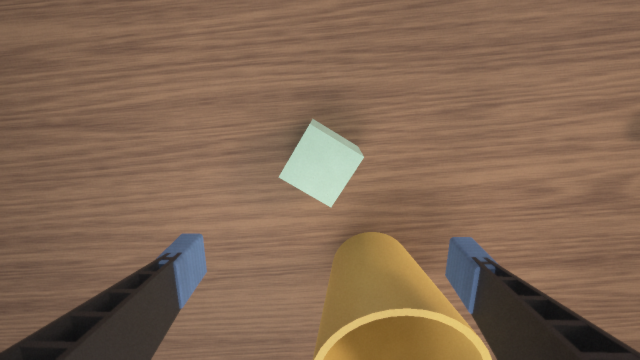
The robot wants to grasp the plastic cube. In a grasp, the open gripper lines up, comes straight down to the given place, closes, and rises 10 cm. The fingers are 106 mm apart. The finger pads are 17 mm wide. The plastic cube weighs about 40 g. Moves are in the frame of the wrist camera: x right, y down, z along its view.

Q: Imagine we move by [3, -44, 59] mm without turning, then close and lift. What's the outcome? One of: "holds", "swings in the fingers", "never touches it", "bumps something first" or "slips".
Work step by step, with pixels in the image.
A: Open fingertips: [245, 162] and [412, 163]
Their height above the table: 16 mm
Way in: clear.
The fingers overlap it by 20 mm from their tips.
Width at the pads: 48 mm
Once gripped, the pads press on it about 5° from head-on.
Weight: about 40 g
Center of mass: [321, 160], 3 mm horizontally from the middle of where it's gripped
The pads can hold that.
Answer: holds

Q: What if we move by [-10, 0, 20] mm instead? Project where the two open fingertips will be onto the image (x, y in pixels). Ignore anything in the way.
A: [200, 244] and [411, 247]
